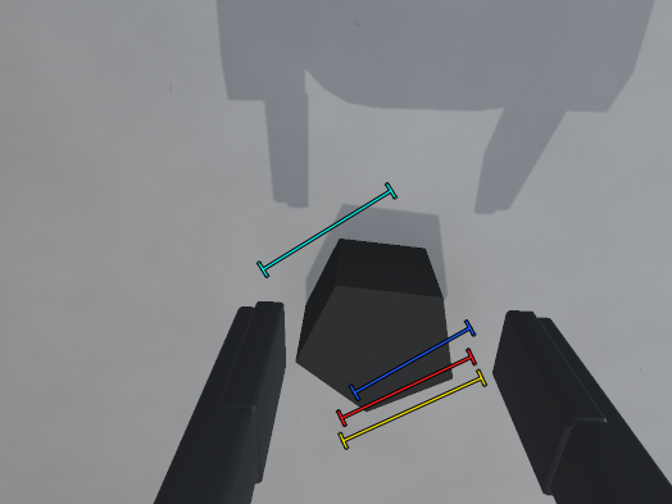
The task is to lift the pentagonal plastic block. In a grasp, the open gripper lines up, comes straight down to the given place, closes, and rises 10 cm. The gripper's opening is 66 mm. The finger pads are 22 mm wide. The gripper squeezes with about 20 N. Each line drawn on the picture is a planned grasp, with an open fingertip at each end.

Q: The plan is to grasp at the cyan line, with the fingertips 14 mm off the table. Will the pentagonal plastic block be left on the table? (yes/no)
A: yes
